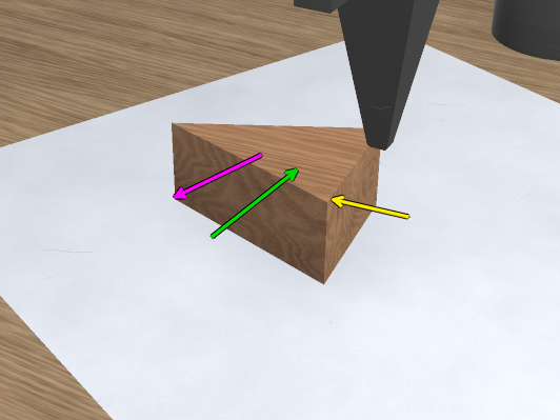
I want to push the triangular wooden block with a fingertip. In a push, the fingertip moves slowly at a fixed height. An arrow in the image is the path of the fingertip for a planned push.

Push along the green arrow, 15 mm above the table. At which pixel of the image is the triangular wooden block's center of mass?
(291, 189)

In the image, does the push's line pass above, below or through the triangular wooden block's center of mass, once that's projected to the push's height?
Above it

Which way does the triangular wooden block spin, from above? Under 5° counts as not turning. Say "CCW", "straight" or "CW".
CW
